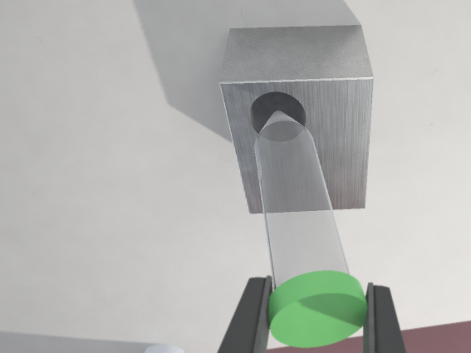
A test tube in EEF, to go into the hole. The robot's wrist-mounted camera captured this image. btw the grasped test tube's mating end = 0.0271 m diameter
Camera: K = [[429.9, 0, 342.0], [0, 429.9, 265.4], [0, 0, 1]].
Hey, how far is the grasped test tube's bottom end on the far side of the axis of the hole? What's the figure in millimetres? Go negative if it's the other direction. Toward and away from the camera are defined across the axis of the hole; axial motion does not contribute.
-6.6

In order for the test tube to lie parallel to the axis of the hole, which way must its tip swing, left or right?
Right

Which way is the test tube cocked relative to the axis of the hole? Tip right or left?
Left

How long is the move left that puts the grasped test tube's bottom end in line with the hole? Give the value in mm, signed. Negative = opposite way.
0.3

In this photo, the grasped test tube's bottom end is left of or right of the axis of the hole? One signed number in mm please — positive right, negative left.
0.3

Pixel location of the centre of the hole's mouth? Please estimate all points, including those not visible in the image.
(277, 118)

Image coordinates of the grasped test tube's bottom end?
(278, 117)

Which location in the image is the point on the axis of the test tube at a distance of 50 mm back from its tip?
(292, 183)

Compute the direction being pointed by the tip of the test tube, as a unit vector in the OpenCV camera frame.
[-0.20, -0.77, 0.60]

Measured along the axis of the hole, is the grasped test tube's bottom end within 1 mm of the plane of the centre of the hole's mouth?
No

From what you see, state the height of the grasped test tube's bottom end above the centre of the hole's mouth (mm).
9.6 mm

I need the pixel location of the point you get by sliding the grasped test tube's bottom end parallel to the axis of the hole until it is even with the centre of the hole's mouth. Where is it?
(278, 106)
